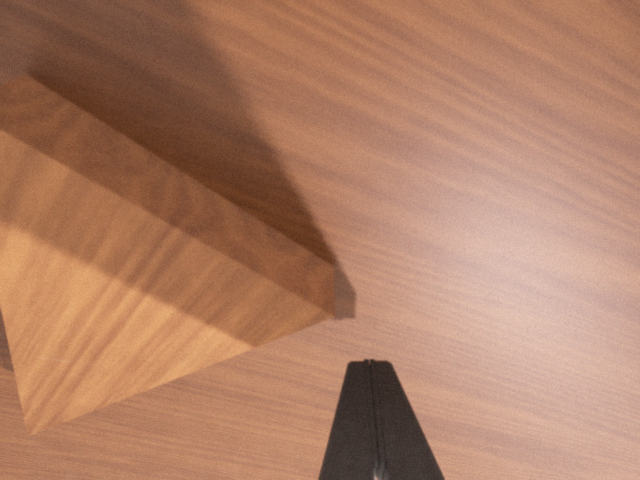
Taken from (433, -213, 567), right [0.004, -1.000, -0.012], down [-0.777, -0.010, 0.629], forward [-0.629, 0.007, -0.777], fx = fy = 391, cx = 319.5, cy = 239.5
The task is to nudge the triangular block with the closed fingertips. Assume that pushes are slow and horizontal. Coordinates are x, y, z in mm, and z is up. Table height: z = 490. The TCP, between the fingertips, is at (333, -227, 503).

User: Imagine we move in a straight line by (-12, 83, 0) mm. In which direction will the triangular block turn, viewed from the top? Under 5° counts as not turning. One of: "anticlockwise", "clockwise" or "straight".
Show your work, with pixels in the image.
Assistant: The push goes from (368, 369) to (97, 388).
In the image, it goes mostly left.
The center of mass is at (125, 300). Projected to the push's height, it's at (118, 314).
The push's line passes below the center of mass.
Pushing left, below the center of mass, turns it clockwise.
Answer: clockwise
